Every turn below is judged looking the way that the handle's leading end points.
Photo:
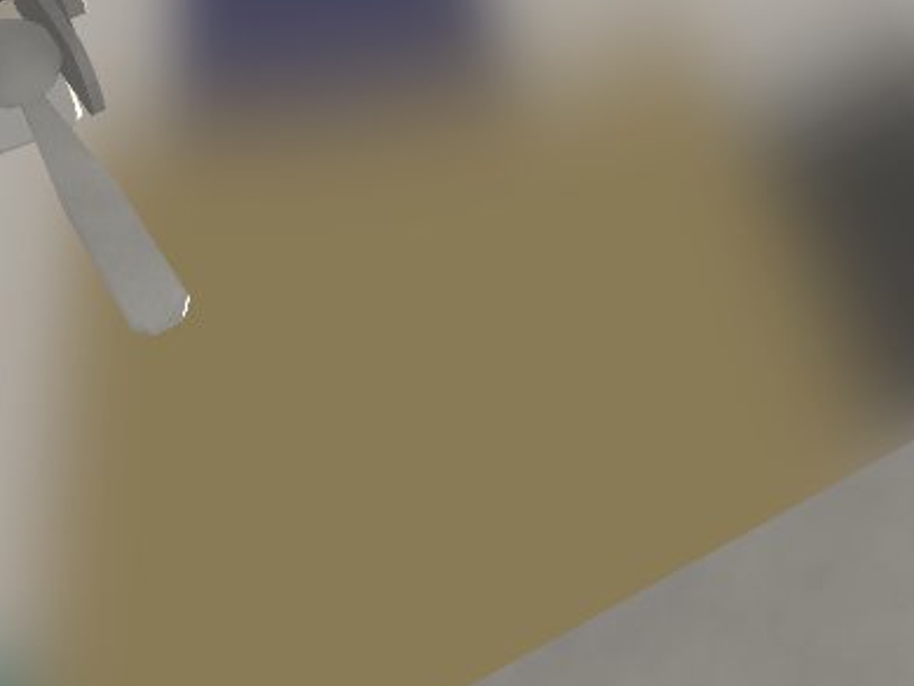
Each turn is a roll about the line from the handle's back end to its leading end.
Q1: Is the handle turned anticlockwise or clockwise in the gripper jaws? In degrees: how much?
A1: Clockwise, 5 deg
